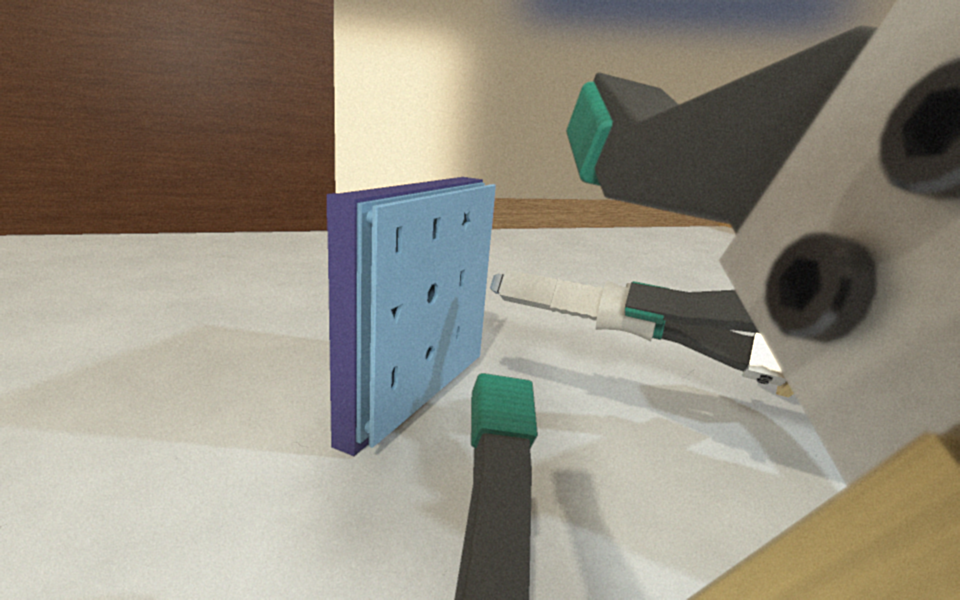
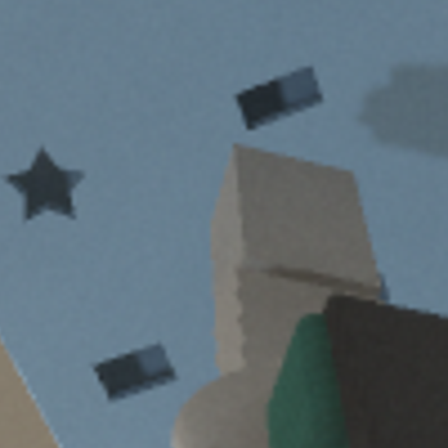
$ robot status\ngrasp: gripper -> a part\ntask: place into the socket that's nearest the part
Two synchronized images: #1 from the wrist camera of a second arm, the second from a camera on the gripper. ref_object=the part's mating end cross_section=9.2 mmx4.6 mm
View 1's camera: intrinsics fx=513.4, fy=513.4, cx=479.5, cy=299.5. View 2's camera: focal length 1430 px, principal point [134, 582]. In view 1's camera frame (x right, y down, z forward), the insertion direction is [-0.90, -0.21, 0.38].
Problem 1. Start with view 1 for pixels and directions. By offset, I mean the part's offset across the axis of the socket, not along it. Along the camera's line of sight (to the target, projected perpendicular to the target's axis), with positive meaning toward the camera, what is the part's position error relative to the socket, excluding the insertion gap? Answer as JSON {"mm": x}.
{"mm": 1.1}

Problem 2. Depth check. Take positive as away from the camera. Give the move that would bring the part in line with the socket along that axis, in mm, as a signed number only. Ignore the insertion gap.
+1.1

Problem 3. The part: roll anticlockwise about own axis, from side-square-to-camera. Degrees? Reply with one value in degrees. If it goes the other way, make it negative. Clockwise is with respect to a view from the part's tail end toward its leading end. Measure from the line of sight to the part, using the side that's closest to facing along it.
-17

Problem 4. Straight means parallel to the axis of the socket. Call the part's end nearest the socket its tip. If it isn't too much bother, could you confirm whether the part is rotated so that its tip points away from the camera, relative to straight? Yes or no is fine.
No

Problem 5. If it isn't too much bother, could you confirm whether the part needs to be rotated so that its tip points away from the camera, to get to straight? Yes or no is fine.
Yes

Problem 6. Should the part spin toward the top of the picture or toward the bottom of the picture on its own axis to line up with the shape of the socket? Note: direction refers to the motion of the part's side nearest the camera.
Down
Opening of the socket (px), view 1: [462, 279]
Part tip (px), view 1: [492, 282]
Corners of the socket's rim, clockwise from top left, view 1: [460, 271], [464, 269], [463, 286], [459, 289]
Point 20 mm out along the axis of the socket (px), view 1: [498, 287]
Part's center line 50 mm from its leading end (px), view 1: [593, 303]
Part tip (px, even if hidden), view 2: [276, 173]
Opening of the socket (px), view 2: [279, 98]
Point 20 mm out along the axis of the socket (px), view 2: [293, 175]
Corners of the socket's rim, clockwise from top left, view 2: [234, 94], [311, 64], [324, 102], [247, 131]
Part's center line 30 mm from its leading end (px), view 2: [296, 307]
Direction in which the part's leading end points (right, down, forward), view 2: [0.02, -0.64, 0.77]
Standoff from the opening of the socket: 17.0 mm
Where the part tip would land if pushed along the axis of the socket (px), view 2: [266, 107]
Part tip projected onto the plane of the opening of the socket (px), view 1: [461, 275]
